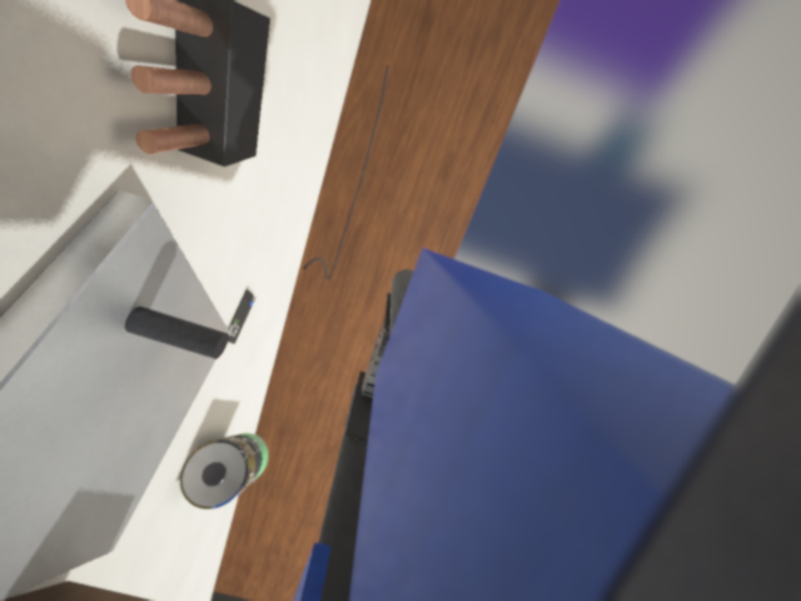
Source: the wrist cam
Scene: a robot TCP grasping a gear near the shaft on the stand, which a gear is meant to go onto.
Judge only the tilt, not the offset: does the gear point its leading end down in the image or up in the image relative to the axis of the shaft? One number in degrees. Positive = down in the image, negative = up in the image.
0
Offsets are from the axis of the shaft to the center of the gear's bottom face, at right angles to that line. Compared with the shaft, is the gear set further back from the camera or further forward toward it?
Further back
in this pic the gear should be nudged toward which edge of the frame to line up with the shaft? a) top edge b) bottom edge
b
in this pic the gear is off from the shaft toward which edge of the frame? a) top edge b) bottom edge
a
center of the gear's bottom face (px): (376, 347)
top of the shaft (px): (221, 346)
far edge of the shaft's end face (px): (226, 346)
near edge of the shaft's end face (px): (216, 345)
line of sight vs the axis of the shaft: 72°
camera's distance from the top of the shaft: 9.9 cm
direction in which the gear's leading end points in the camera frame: [-0.94, -0.32, -0.09]
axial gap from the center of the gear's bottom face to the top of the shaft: 39.0 mm
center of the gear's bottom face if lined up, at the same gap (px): (365, 390)
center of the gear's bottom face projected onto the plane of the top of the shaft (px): (251, 306)
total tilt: 1°
